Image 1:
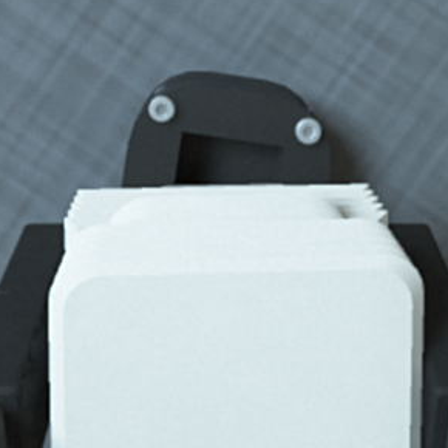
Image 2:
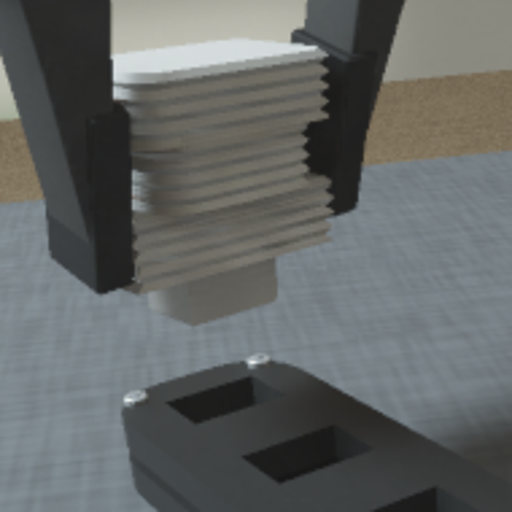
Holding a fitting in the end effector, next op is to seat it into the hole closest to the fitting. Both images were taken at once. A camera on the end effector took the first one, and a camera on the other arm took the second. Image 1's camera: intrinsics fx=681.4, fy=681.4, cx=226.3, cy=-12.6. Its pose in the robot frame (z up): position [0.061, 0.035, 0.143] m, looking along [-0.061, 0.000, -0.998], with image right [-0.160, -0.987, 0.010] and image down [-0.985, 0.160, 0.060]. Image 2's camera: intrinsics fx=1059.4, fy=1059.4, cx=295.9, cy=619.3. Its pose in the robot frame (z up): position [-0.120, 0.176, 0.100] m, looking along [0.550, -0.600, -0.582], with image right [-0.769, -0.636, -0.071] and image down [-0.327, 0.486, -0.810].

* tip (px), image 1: (222, 221)
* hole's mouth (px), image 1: (227, 171)
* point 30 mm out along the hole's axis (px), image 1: (230, 239)
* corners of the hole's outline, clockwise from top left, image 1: (181, 131), (284, 146), (273, 212), (171, 197)
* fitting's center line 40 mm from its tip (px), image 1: (238, 379)
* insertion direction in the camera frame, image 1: [-0.01, -0.06, 1.00]
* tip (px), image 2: (214, 306)
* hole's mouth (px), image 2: (224, 399)
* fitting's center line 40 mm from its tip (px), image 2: (195, 60)
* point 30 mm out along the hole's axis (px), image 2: (206, 242)
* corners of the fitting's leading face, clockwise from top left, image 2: (153, 311), (233, 287), (274, 301), (193, 326)
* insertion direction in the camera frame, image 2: [0.07, 0.81, 0.58]
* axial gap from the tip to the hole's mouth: 1.9 cm
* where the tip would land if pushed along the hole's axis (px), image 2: (226, 403)
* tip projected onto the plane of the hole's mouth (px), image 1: (221, 181)

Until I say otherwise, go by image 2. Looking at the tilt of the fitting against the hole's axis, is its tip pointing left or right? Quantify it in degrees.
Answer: left, 2 degrees

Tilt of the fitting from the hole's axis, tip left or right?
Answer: left

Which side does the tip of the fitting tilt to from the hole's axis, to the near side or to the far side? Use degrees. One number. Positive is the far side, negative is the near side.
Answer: -1

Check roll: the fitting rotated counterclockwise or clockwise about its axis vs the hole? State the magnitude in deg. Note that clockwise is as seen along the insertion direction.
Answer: counterclockwise, 9 degrees

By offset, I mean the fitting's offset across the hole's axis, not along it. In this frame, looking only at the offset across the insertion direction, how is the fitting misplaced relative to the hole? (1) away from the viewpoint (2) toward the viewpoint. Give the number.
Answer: 2

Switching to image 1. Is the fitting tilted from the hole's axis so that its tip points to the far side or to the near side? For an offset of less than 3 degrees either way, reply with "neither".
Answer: neither

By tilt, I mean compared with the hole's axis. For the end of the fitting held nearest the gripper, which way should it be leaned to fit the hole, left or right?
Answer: left

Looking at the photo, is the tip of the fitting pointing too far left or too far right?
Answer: It's pointing too far left.

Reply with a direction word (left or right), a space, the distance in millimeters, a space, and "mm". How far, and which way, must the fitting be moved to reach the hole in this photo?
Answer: right 1 mm

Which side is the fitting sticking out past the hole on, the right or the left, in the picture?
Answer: left
